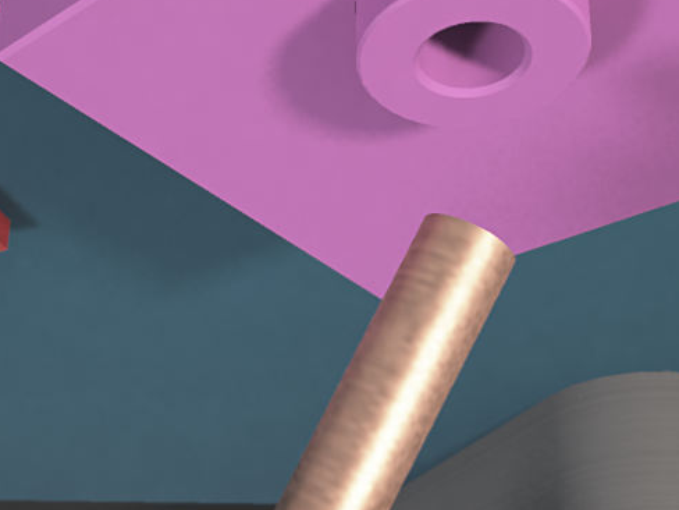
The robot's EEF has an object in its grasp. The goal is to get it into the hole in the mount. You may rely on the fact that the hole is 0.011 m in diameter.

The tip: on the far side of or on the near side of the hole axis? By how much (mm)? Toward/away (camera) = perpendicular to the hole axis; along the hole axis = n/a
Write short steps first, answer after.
Tip at [469, 240], hole at [471, 61]
Gap along the axis ≈ 18.5 mm
Pushed straight in, it lands at [464, 86]
Its miss has a component of 24.8 px to the far side
Scale that way ≈ 5.91 px/mm
Offset = 24.8 / 5.91 = 4.2 mm
So: far side, 4.2 mm

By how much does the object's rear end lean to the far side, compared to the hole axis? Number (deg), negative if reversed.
9

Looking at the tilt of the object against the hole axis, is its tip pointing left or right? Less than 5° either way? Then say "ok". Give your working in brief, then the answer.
Tip at [469, 240]
20 mm back along its center line: [381, 412]
If it were straight, that would be at [475, 422]
The difference has a component of 94.8 px left
At about 10.05 px/mm, that's 94.8 / 10.05 = 9.4 mm
Its rear end leans asin(9.4 / 20) = 28° that way, so its tip points right
So: right

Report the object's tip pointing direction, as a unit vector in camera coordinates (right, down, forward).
[0.46, -0.89, 0.05]

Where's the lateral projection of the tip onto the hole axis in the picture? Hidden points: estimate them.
[477, 218]
